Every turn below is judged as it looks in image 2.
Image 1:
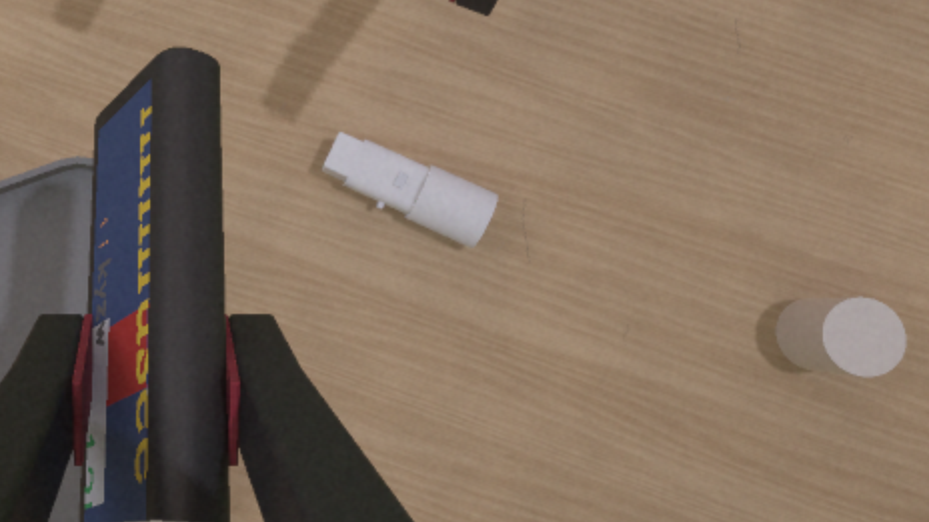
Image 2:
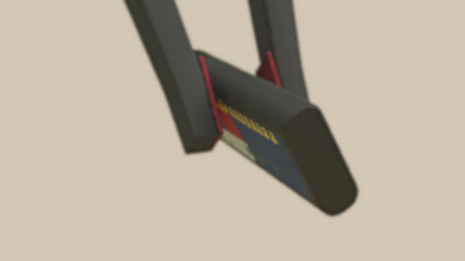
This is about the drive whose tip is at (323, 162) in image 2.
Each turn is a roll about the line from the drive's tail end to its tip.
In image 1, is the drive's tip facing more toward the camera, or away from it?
away
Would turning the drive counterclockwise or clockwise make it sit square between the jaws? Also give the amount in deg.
clockwise, 28 deg
